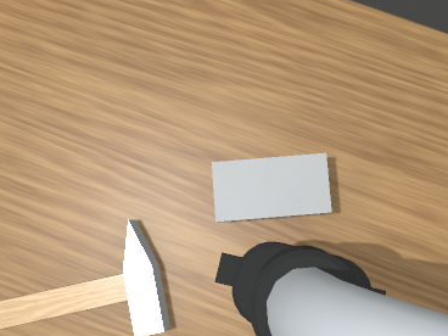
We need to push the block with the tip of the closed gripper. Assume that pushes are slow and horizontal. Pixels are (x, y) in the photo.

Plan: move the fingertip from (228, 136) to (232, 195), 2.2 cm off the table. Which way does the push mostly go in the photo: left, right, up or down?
down

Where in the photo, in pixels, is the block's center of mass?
(271, 188)

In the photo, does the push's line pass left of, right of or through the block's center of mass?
Left of it

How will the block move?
It slides, and turns counterclockwise by about 30° (seen from above).
